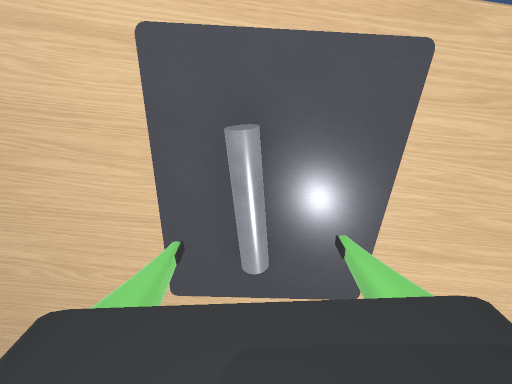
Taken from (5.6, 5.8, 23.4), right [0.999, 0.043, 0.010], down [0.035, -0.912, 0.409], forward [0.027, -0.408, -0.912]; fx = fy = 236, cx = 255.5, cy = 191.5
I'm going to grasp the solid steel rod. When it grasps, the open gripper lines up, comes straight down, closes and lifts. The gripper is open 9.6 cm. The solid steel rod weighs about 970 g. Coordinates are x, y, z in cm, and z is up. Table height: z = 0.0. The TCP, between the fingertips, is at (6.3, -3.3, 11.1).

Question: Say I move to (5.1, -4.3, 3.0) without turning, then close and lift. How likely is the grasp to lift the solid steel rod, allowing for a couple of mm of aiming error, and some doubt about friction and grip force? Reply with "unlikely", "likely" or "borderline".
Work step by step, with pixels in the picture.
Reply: Open fingertips: (194, 202) and (294, 198)
Their height above the table: 3.0 cm
Way in: clear.
The fingers overlap it by 0.2 cm from their tips.
They meet a corner or a slope.
That's too steep for friction to hold.
Answer: unlikely
